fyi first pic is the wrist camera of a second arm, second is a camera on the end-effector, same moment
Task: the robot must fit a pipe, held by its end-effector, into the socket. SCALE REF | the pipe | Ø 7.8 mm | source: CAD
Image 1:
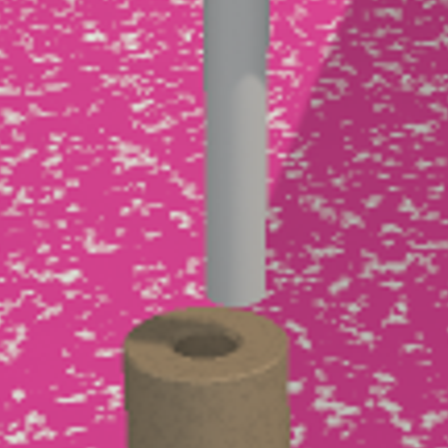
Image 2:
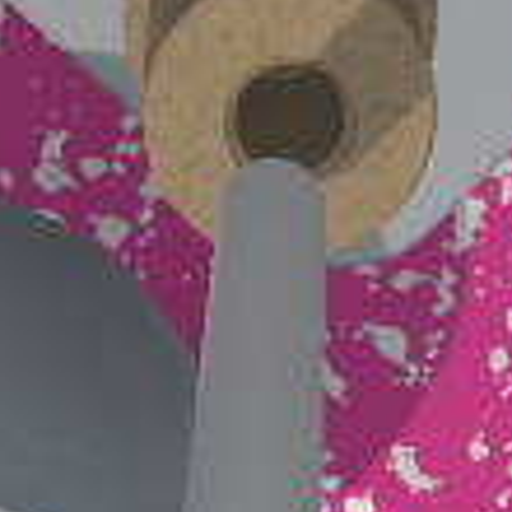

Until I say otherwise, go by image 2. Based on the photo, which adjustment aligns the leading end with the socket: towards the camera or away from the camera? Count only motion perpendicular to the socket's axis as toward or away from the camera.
towards

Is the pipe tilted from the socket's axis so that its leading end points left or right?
right

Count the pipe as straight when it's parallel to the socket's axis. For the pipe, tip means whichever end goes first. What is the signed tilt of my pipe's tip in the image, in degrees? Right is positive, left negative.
3°

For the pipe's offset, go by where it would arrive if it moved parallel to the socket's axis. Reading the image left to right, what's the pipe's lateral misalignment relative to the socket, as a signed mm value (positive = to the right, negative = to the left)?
-2 mm
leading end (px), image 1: (235, 292)
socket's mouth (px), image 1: (205, 341)
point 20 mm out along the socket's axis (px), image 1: (200, 198)
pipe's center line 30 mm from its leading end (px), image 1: (236, 74)
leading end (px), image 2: (272, 210)
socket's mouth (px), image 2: (290, 123)
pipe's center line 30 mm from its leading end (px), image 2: (259, 411)
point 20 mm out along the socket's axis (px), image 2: (301, 236)
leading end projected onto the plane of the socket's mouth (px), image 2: (269, 174)
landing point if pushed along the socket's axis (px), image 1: (236, 339)
